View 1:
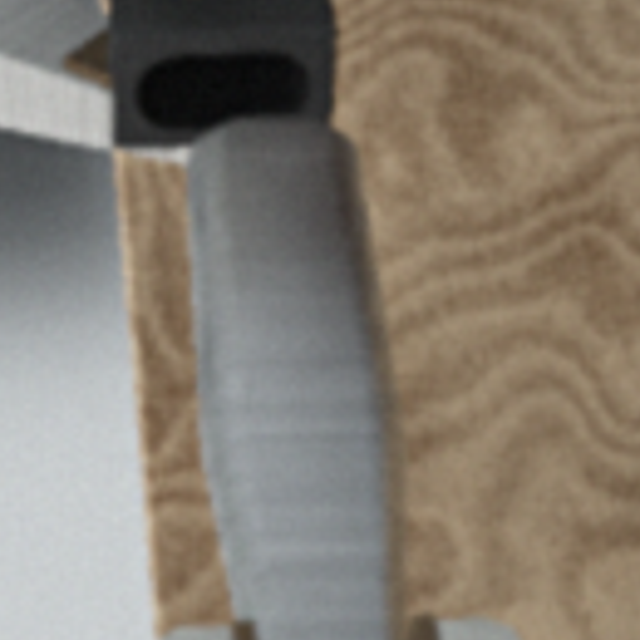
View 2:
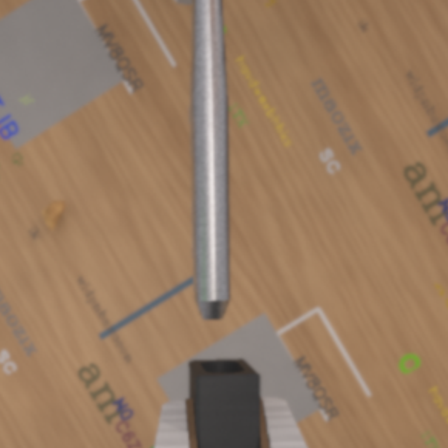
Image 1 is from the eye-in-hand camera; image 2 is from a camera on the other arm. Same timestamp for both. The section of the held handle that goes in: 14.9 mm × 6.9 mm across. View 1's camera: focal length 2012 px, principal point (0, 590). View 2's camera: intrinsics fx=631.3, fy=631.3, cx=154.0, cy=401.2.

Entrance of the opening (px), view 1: (222, 92)
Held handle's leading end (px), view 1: (270, 136)
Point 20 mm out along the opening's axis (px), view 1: (236, 224)
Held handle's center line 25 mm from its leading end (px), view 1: (289, 317)
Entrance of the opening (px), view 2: (222, 366)
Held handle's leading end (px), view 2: (211, 317)
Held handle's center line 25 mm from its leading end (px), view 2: (209, 191)
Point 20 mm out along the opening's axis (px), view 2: (221, 267)
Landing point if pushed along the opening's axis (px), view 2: (212, 364)
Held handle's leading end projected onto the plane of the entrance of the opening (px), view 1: (262, 75)

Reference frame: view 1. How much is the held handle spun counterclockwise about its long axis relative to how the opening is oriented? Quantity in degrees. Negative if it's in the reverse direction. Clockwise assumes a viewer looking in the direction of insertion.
-1

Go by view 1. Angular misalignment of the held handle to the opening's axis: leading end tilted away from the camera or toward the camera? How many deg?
0 deg

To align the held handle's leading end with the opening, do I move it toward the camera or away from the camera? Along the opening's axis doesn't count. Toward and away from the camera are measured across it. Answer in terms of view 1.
Away

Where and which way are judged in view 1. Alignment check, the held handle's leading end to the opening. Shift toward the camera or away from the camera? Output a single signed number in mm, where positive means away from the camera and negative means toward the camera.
1.2

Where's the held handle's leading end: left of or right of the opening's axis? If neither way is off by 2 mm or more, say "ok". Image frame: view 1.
Right

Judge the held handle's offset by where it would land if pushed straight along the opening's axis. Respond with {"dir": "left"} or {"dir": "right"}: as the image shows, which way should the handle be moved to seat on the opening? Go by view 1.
{"dir": "left"}

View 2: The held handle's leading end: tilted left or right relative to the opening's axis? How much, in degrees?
0 deg
